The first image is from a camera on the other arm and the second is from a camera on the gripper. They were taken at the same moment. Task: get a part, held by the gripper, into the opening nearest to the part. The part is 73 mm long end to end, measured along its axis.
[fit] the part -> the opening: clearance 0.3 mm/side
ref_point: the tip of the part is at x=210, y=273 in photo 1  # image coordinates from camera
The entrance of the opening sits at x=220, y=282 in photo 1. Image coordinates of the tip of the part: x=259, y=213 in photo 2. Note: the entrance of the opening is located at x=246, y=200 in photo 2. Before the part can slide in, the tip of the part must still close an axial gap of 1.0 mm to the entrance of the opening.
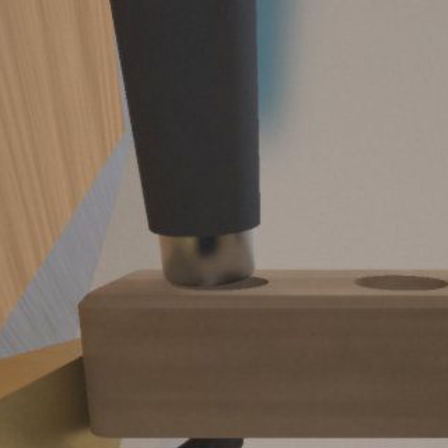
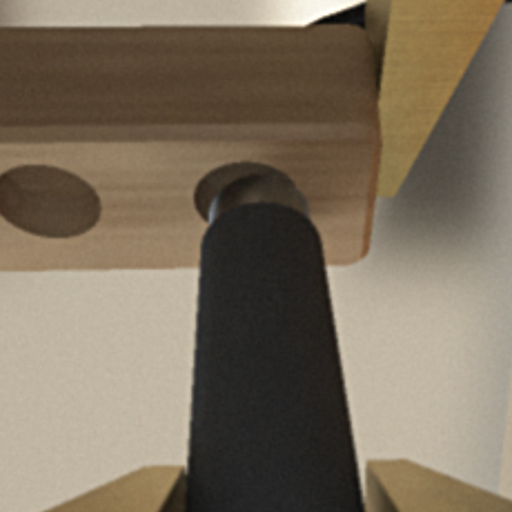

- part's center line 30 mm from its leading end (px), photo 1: x=185, y=16
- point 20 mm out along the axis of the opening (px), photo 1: x=214, y=120
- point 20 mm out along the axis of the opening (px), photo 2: x=248, y=339
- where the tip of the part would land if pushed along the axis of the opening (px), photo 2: x=259, y=207
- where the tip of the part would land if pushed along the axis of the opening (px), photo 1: x=210, y=280

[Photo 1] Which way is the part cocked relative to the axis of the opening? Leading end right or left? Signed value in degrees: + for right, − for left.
3

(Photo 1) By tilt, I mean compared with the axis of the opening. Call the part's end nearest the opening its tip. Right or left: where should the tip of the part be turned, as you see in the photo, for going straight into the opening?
left

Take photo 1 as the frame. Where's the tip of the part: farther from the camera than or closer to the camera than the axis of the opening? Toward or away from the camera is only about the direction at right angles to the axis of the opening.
farther

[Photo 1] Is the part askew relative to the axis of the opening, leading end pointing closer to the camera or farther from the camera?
farther

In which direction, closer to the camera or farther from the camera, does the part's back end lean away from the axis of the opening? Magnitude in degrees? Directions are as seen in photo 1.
closer, 8°

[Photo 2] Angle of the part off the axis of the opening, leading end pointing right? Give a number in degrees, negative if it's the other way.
-1
